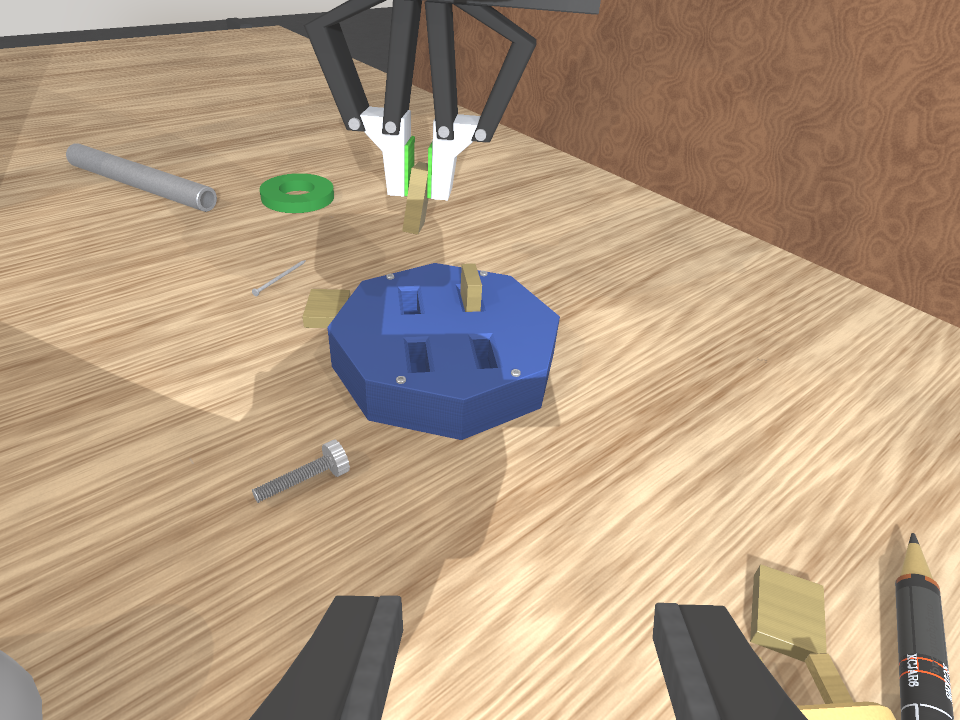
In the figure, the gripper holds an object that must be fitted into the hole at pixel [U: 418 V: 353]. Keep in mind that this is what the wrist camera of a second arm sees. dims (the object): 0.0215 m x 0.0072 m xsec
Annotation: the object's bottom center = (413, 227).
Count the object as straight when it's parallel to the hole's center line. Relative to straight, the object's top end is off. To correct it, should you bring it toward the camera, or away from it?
toward
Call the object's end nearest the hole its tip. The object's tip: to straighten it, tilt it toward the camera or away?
Away, by 12°.
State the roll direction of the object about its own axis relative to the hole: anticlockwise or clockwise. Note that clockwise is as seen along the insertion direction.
Clockwise
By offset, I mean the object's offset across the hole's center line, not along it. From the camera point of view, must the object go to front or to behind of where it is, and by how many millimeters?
To front, 39.0 mm
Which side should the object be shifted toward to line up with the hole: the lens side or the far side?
the lens side
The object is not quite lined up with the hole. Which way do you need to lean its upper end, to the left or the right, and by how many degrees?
To the left, 9°
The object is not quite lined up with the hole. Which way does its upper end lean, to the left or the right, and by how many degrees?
To the right, 9°
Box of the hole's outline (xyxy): [407, 338, 430, 370]
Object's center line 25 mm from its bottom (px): (422, 172)
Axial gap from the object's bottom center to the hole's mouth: 43.0 mm
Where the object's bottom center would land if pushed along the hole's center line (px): (414, 306)
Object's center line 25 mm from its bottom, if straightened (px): (413, 175)
